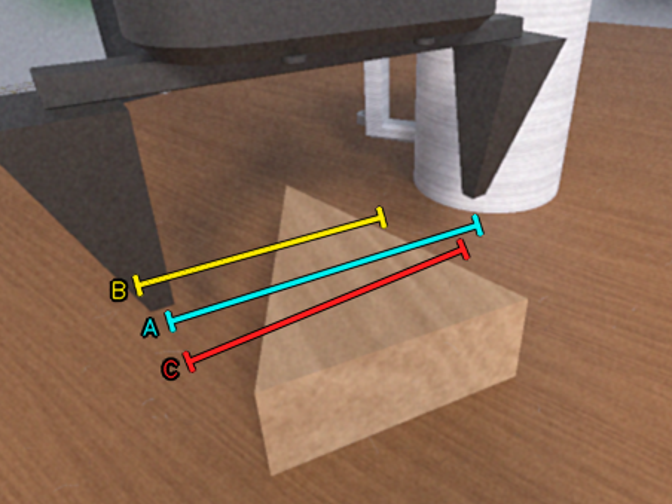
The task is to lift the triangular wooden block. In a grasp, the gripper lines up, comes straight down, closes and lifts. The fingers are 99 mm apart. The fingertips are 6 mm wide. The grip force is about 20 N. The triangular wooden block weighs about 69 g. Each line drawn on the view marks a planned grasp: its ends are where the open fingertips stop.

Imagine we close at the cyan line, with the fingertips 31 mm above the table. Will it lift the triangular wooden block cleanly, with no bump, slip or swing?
No.
